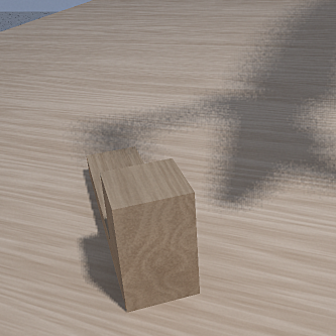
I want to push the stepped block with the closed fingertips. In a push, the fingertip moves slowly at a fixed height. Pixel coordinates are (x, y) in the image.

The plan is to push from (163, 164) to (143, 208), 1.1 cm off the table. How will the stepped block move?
It slides, and turns counterclockwise by about 15° (seen from above).
